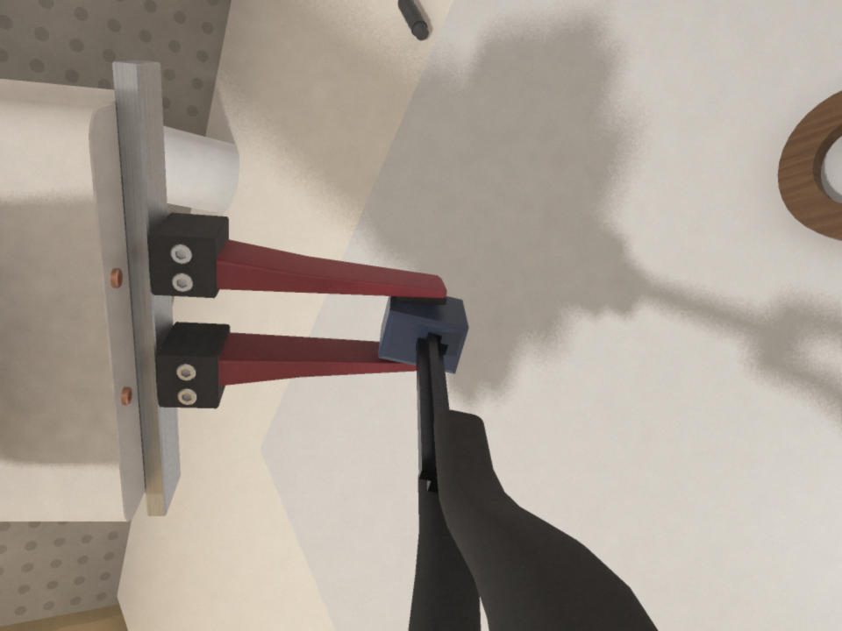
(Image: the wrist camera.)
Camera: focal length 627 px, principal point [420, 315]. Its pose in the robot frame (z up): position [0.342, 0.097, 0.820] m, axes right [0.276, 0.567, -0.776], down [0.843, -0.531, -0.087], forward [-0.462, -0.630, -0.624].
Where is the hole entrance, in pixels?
[433, 347]
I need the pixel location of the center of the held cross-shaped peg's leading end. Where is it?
[428, 344]
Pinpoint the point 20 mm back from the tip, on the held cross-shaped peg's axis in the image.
[431, 376]
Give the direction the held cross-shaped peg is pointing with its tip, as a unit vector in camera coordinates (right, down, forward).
[-0.02, -0.37, 0.93]
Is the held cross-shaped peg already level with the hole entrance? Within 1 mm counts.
Yes
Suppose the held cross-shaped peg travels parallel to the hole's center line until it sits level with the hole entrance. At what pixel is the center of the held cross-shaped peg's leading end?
[428, 343]
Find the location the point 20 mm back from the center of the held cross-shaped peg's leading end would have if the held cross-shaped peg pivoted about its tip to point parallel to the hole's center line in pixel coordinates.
[431, 376]
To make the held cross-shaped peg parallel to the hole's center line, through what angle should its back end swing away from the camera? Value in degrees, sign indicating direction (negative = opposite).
0
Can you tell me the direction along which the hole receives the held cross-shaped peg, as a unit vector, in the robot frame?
[-0.75, -0.40, -0.53]
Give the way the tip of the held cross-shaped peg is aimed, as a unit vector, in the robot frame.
[-0.75, -0.40, -0.53]
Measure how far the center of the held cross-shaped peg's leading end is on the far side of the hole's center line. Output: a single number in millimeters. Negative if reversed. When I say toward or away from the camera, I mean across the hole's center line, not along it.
-1.1
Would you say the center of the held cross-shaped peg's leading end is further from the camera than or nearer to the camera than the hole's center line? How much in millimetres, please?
Nearer, 1.1 mm
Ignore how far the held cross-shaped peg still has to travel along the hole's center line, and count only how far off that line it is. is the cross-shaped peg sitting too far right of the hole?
no
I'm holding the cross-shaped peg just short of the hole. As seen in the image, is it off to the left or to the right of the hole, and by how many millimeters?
To the left, 1.2 mm
